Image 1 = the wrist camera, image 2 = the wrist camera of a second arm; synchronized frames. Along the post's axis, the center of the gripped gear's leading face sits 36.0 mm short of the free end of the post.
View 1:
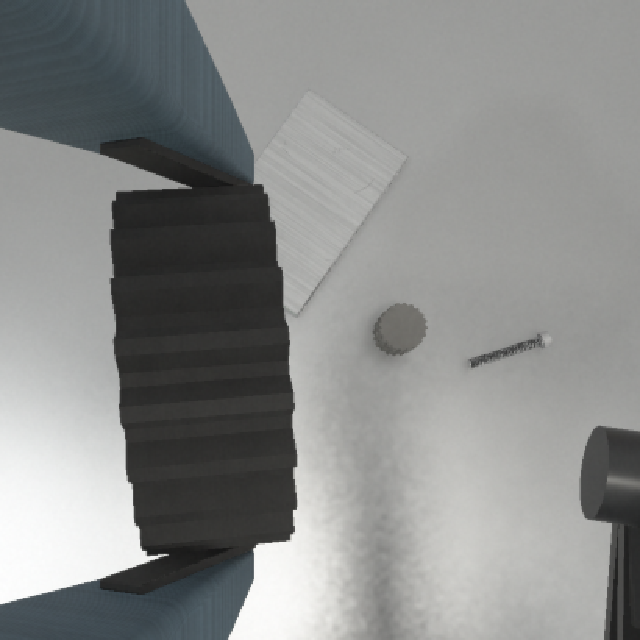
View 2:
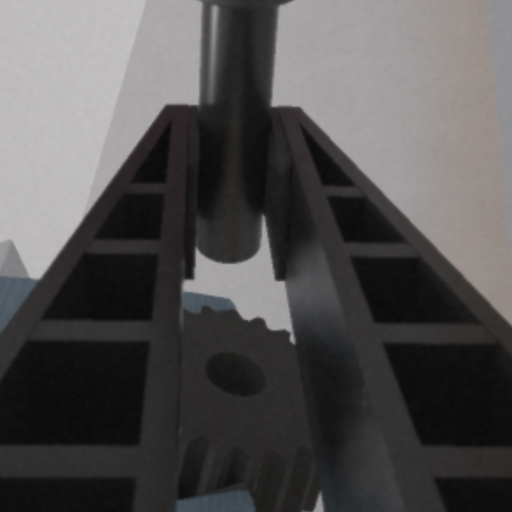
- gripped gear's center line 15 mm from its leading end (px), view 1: x=138, y=374
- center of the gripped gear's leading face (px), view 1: x=273, y=363
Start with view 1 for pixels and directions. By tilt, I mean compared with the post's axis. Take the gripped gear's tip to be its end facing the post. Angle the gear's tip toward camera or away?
toward
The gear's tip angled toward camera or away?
away
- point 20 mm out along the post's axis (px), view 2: x=222, y=337
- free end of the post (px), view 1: x=593, y=472
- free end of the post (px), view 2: x=227, y=240
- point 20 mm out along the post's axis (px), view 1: x=406, y=445
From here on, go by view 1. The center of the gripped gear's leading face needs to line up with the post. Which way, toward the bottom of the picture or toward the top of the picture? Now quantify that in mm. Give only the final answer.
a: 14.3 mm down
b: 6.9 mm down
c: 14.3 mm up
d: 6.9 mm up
b
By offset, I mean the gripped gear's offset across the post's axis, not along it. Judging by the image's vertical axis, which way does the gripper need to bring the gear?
Down
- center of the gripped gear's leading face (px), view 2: x=235, y=373
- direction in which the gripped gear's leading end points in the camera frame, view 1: [0.99, -0.08, 0.13]
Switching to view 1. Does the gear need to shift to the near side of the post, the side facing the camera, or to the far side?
near
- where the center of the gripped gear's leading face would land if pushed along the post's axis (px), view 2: x=246, y=211
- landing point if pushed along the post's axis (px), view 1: x=594, y=408
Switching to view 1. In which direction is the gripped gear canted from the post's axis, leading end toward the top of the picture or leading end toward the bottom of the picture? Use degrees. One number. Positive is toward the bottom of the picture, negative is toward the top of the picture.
-13
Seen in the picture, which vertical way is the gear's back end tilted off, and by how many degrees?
Down, 13°
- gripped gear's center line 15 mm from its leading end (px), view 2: x=216, y=444
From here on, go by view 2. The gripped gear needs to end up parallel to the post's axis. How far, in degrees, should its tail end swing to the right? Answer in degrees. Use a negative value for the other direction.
+10
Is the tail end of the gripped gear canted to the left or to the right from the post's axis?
left
